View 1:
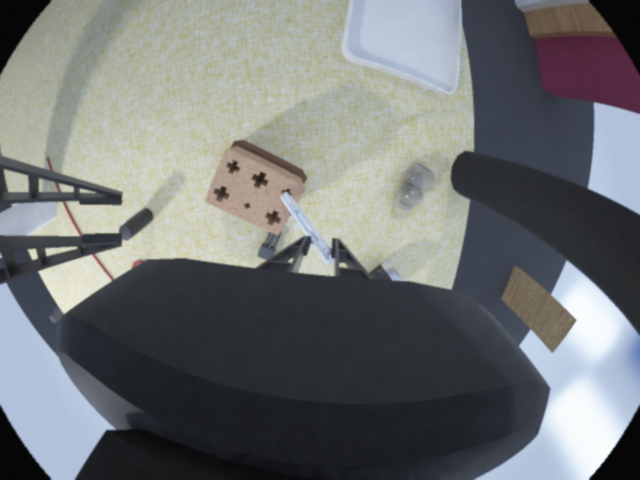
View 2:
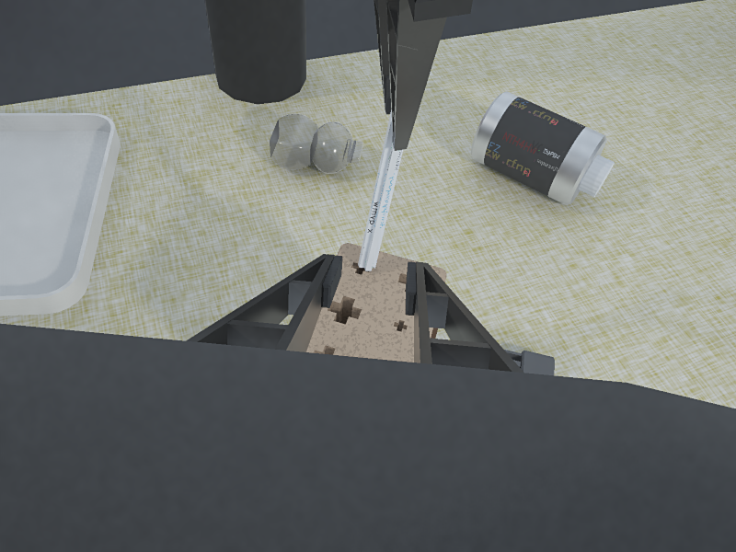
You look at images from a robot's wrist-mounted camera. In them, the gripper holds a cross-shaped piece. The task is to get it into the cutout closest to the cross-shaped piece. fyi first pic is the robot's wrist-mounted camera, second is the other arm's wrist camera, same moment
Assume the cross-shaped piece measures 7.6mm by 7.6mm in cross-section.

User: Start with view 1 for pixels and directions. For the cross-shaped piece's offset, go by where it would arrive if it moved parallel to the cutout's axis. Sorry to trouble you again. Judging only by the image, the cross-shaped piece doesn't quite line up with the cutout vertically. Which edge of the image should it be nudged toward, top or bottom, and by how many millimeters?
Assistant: Top, 2.1 mm

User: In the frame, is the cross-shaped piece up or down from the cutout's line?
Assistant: It's down from the line in the frame.

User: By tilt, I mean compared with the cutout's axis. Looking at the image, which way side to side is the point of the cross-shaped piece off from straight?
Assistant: Left

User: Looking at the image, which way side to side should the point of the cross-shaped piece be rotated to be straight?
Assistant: Right

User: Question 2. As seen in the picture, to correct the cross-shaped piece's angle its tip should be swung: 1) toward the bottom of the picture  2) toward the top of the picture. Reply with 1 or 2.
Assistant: 1

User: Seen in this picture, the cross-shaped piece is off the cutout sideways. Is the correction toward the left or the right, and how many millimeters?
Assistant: Toward the right, 1.4 mm

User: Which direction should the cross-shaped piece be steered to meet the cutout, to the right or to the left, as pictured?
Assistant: It should be steered to the right.

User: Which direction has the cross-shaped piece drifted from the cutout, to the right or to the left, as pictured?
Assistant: It has drifted to the left.

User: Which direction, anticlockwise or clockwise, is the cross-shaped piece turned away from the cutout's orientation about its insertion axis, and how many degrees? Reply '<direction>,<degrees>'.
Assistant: anticlockwise,26
